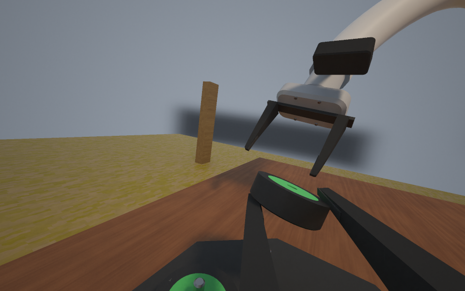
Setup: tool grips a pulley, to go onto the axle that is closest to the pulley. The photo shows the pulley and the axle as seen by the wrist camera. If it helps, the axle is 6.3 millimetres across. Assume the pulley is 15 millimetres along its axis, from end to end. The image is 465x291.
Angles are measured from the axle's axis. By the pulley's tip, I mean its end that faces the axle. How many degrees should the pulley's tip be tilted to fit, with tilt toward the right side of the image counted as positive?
13°
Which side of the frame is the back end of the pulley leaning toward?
Right
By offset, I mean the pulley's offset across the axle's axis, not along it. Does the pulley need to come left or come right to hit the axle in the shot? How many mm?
Left, 5.4 mm
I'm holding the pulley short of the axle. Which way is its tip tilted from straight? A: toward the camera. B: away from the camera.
A
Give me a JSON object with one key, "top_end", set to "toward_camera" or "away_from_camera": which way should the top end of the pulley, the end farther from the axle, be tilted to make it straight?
{"top_end": "toward_camera"}
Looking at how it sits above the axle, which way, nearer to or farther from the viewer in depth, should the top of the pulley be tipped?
Toward the viewer
